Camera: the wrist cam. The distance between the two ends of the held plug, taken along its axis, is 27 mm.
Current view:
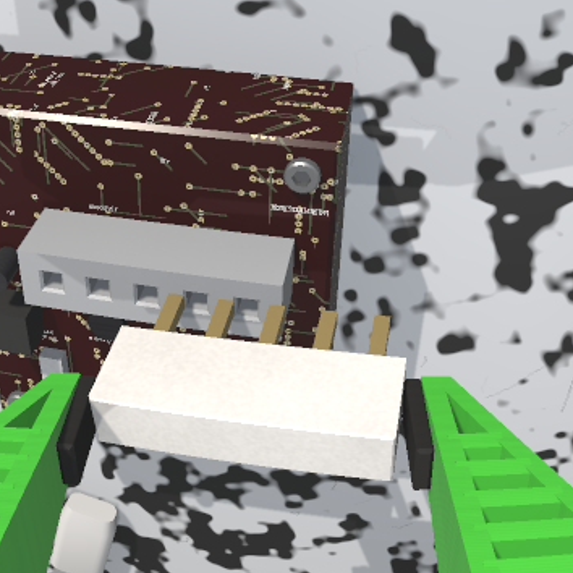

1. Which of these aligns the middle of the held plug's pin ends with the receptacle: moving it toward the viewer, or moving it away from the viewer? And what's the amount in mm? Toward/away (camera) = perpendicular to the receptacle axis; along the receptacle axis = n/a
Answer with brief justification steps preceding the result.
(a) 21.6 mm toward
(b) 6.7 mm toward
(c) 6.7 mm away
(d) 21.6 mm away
Leading end at (277, 311), receptacle at (146, 296)
Gap along the axis ≈ 0.9 mm
Pushed straight in, it lands at (278, 307)
Its miss has a component of 32.7 px toward the viewer
Scale that way ≈ 4.88 px/mm
Offset = 32.7 / 4.88 = 6.7 mm
Answer: c
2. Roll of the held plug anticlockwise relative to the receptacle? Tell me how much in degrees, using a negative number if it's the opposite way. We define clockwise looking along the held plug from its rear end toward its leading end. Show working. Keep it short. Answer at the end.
Across its leading end, its midline runs from (169, 299) to (390, 322)
Matched to the receptacle, that would run from (169, 294) to (389, 326)
So it's rolled about 3° anticlockwise
Answer: +3
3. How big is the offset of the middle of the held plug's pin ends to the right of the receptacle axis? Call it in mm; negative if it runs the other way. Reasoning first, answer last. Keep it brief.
Leading end at (277, 311), receptacle at (146, 296)
Gap along the axis ≈ 0.9 mm
Pushed straight in, it lands at (278, 307)
Its miss has a component of 128.5 px to the right
Scale that way ≈ 6.46 px/mm
Offset = 128.5 / 6.46 = 19.9 mm
Answer: +19.9
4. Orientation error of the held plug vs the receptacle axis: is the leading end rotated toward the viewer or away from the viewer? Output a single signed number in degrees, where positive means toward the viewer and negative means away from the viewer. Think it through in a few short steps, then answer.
If it were straight, the held plug would be seen about 40° from end-on
It's seen about 43° from end-on
Its rear end leans 43 - 40 = 3° away from the viewer, so its leading end points toward the viewer
Answer: +3
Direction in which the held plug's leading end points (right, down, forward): [0.17, -0.50, 0.85]
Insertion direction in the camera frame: [0.14, -0.47, 0.87]
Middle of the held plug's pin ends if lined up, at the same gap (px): (145, 299)
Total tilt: 3°
